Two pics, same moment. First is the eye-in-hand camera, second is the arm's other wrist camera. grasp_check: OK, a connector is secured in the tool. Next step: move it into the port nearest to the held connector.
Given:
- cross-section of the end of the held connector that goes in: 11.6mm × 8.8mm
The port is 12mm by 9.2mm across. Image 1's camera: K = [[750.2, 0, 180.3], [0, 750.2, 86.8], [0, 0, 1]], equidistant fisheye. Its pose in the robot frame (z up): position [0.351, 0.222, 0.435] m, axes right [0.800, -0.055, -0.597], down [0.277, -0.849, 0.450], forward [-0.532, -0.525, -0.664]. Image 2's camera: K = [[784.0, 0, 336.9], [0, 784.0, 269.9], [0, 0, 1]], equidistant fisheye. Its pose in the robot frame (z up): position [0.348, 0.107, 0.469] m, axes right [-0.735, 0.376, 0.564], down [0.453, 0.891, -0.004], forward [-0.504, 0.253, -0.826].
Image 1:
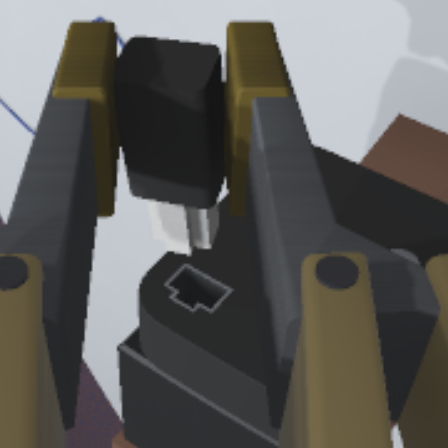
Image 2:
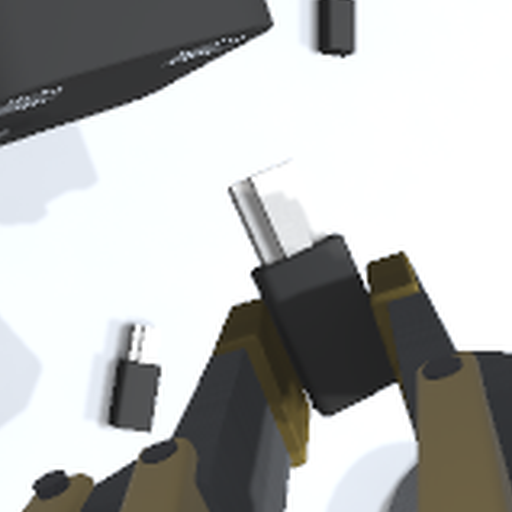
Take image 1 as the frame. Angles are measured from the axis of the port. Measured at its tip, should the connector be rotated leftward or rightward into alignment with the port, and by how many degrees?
Leftward, 6°
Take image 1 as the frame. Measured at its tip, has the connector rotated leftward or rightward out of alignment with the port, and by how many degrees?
Rightward, 6°
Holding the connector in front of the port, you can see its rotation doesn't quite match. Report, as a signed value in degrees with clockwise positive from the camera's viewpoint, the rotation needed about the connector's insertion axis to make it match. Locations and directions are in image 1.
+19 degrees
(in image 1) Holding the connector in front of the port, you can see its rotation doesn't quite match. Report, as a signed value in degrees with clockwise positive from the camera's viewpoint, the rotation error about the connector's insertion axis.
-19 degrees
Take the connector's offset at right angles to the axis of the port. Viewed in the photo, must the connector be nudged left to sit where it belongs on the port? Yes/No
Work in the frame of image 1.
No
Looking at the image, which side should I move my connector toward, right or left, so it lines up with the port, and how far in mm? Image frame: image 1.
Right, 3.0 mm
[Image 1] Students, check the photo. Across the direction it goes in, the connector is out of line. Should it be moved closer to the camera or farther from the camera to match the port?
Farther
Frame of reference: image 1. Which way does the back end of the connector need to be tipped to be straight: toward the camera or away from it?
The back end needs to be tipped away from the camera.
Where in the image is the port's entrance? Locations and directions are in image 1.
(198, 287)
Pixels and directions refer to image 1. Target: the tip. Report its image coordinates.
(186, 232)
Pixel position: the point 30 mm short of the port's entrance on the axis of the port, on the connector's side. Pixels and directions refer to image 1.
(203, 191)
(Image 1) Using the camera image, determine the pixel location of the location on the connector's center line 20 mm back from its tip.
(177, 162)
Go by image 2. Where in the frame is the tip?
(258, 173)
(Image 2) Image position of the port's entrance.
(203, 50)
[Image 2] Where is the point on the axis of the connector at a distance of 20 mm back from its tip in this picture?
(305, 278)
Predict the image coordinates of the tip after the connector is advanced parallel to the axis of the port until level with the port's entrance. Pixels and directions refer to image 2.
(215, 42)
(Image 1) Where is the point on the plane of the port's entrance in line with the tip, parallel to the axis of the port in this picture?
(183, 307)
